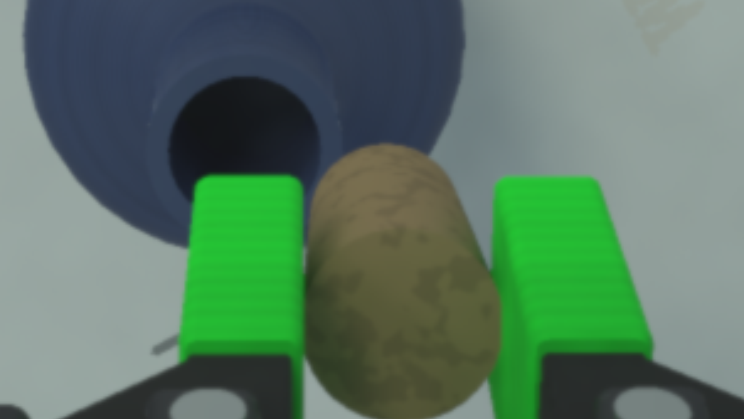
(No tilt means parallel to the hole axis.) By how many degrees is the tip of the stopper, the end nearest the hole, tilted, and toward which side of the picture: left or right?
2° to the right

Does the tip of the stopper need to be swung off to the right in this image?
No.

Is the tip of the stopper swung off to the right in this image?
Yes.

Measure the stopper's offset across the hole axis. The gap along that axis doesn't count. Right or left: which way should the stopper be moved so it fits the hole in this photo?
left

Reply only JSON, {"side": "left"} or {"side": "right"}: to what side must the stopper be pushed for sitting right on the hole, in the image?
{"side": "left"}

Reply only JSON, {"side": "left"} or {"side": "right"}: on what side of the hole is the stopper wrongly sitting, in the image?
{"side": "right"}
